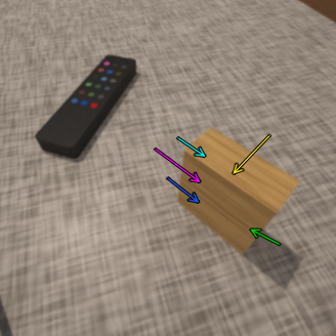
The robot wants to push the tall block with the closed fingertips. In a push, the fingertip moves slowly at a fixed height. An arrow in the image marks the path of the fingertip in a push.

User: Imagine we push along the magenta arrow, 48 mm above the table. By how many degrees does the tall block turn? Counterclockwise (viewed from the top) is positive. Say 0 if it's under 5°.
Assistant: 6
